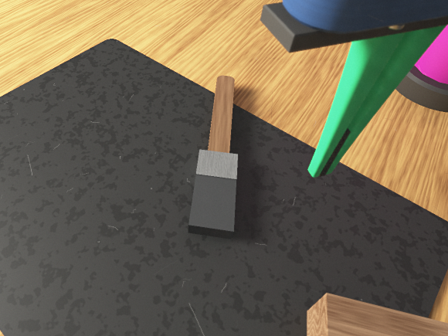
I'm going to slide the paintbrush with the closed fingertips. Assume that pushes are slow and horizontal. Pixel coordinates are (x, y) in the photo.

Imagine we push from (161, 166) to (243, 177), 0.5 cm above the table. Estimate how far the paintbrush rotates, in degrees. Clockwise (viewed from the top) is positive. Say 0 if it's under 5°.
-26
